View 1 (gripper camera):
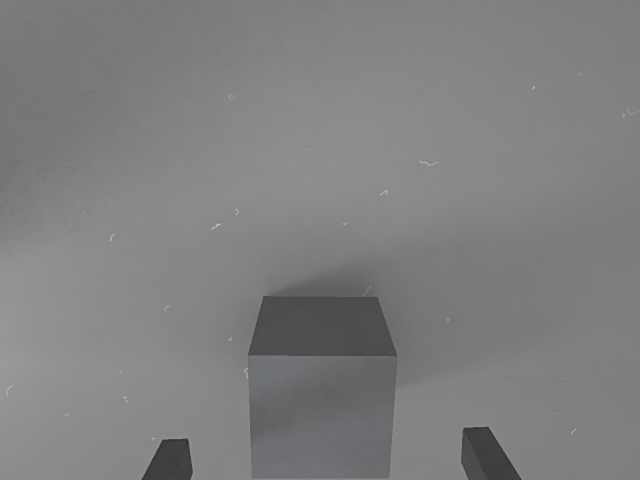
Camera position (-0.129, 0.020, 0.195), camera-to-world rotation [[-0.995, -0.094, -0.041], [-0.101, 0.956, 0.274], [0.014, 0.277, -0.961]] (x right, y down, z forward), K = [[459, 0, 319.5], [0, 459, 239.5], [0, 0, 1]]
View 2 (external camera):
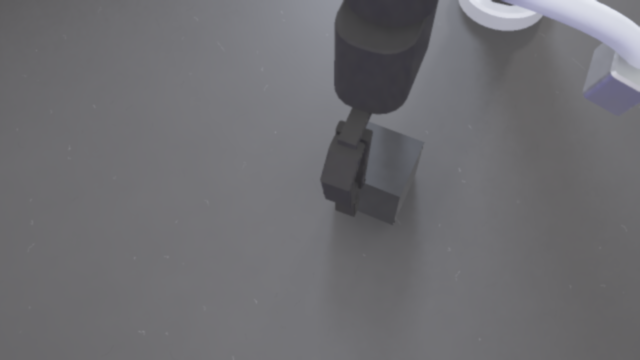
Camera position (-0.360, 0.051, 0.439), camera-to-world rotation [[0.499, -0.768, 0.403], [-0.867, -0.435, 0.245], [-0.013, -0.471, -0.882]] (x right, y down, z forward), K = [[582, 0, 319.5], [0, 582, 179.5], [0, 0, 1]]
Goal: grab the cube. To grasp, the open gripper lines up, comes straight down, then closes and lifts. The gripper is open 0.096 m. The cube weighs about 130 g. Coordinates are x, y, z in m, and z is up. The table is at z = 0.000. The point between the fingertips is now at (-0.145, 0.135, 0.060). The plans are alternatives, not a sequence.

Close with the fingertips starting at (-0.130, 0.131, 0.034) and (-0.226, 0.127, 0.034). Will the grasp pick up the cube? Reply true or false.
false

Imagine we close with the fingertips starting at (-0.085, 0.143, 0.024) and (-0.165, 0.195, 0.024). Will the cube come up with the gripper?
No.

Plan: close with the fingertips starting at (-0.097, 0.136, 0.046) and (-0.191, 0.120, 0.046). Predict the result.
It's held firmly, and lifts cleanly.

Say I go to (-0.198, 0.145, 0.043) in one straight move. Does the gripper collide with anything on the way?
Yes

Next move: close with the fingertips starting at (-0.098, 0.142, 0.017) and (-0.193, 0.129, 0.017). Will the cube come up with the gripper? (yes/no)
yes
